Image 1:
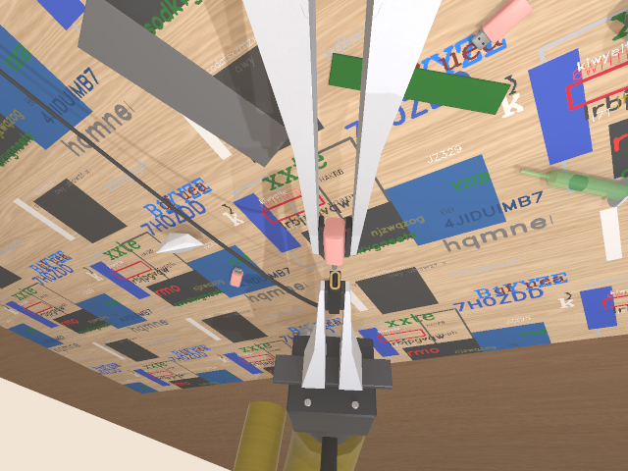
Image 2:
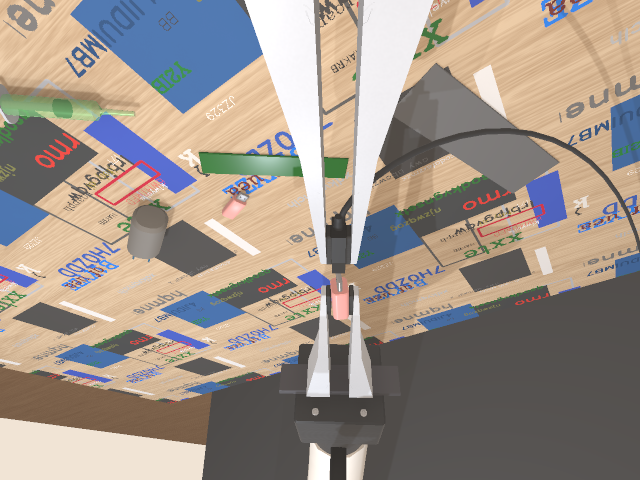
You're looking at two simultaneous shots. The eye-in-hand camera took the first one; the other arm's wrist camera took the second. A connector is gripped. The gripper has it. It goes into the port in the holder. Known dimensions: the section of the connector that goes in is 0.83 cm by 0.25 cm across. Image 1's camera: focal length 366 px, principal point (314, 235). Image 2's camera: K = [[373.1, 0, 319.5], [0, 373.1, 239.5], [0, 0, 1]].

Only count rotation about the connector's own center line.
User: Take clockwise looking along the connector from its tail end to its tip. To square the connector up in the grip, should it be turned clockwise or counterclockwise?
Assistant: counterclockwise
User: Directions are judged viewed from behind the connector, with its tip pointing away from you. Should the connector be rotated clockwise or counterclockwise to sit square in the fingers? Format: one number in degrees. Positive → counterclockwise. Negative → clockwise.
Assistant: +7
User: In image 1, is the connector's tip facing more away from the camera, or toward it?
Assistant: away
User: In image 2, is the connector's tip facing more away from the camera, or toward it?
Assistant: toward
